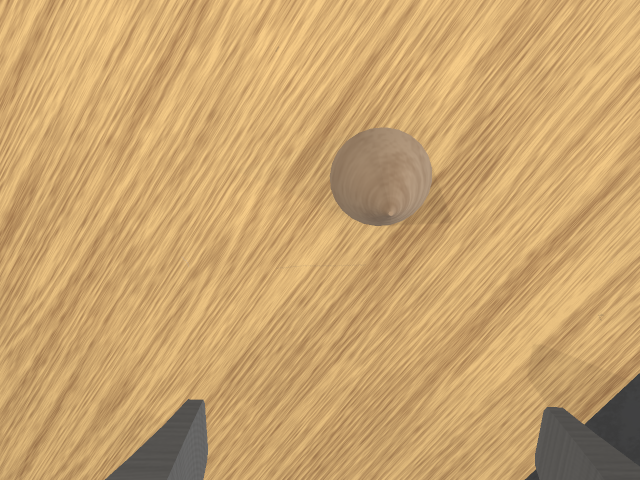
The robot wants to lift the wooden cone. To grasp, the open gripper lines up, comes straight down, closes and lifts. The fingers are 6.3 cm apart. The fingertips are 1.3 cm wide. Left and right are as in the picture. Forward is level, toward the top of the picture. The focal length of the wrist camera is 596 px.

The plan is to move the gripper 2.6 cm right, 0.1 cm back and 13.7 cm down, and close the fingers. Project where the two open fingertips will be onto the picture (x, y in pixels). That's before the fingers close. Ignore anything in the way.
(336, 199) and (492, 202)

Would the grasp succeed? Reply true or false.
true

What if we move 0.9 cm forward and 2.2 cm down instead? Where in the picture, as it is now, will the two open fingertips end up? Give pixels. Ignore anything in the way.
(222, 324) and (511, 330)

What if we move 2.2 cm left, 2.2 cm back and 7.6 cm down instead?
(189, 323) and (385, 327)

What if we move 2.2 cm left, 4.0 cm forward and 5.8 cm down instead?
(152, 144) and (400, 149)

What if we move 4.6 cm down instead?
(239, 308) and (481, 313)

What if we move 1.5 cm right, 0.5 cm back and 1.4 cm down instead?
(288, 399) and (582, 406)
